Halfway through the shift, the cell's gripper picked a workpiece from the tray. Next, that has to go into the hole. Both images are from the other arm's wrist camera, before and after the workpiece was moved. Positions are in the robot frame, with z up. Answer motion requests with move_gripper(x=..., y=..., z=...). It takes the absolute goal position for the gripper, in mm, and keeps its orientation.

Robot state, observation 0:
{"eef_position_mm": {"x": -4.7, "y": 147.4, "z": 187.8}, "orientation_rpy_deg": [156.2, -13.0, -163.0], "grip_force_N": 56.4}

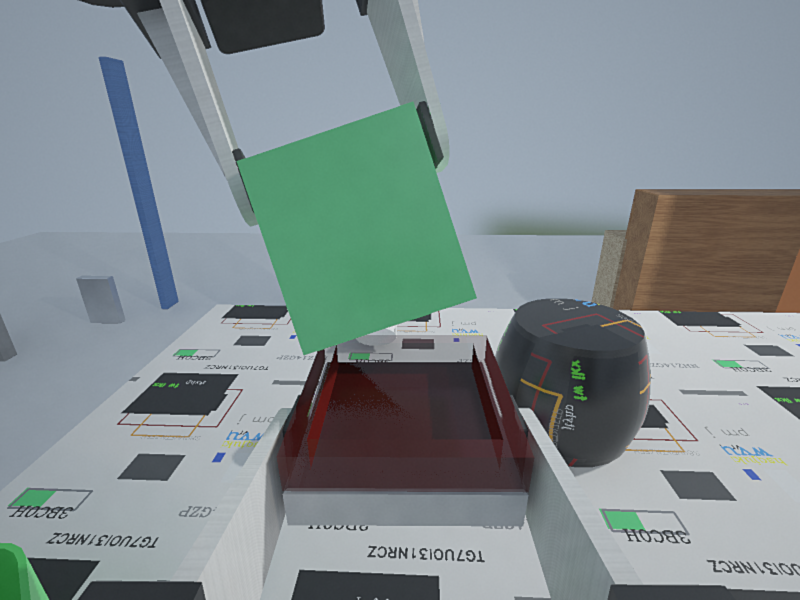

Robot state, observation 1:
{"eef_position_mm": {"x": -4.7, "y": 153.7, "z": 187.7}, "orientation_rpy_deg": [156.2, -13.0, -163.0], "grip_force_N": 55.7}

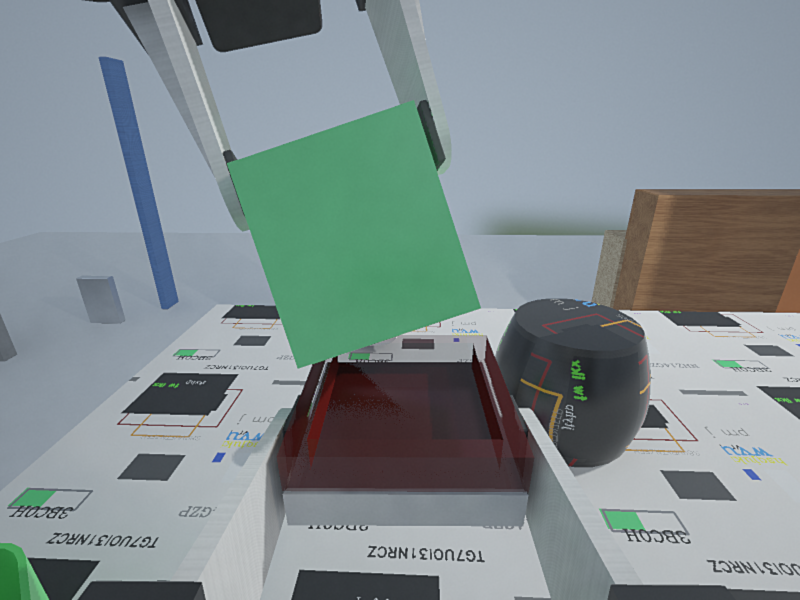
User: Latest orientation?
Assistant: [156.2, -13.0, -163.0]

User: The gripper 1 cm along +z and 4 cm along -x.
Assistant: move_gripper(x=-44.7, y=153.7, z=197.7)
